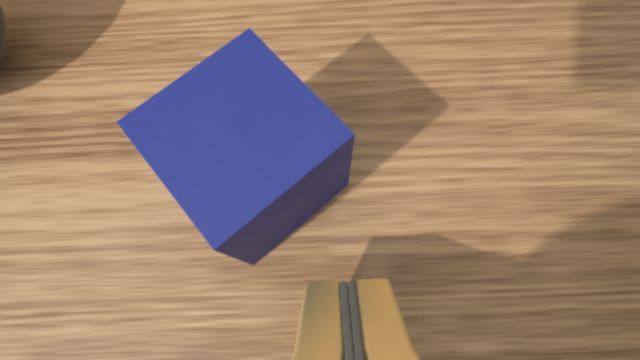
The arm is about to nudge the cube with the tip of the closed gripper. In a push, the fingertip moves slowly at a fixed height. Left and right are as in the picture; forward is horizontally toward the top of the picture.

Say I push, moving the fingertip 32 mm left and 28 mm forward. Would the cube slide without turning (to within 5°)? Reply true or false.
false

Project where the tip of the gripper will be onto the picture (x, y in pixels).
[245, 213]
